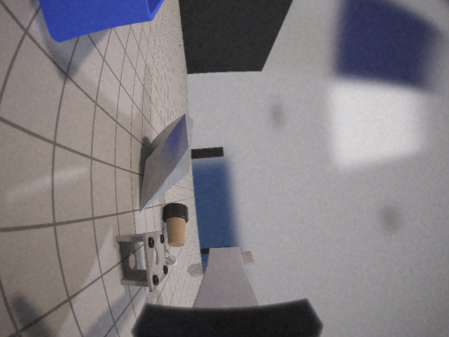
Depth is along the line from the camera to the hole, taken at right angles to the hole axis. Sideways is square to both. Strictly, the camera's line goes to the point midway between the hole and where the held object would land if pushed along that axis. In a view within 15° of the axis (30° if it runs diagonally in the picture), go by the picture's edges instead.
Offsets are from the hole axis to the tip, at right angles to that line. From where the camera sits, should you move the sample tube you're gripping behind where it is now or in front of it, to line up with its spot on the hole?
In front

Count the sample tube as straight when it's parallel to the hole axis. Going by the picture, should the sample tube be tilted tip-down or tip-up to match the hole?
tip-up

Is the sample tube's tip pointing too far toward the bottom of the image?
Yes

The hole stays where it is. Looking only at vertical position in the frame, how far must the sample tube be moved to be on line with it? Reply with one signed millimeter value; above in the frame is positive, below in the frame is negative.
+11 mm

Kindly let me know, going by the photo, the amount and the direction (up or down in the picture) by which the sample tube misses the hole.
Down, 11 mm

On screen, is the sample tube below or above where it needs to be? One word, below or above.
below
